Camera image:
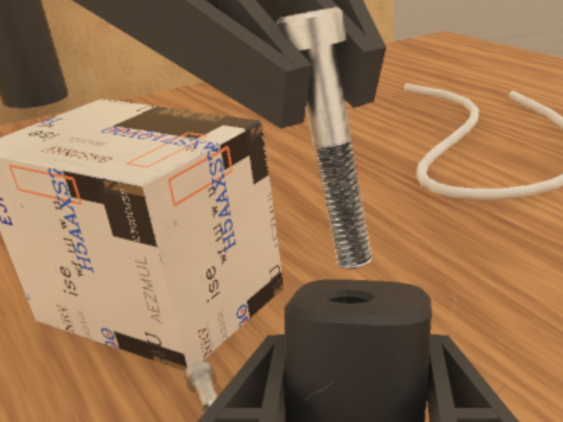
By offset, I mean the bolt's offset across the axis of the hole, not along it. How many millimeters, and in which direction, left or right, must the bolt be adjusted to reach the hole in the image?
0.9 mm, left

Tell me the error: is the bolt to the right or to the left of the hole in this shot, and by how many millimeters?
To the right, 0.9 millimeters

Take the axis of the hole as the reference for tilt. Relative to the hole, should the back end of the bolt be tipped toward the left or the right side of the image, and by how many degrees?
Toward the right side, 11 degrees

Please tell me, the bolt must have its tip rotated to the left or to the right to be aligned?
To the left.

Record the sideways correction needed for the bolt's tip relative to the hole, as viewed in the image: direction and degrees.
Left, 11°

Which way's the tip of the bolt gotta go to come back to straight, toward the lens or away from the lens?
Toward

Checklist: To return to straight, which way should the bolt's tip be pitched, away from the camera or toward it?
The tip should be pitched 9° toward the camera.
